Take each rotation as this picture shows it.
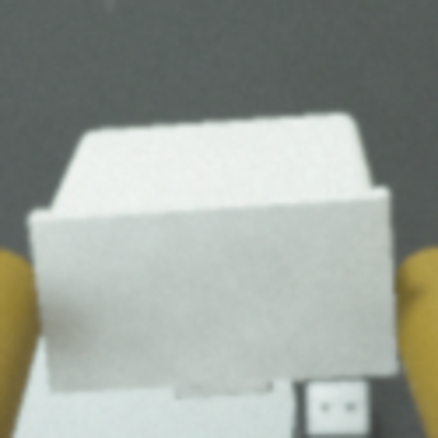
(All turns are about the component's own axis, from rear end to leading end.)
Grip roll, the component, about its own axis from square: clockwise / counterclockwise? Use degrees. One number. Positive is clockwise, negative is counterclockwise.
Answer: -4
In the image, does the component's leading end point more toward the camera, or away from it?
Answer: away
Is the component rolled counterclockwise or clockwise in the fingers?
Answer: counterclockwise
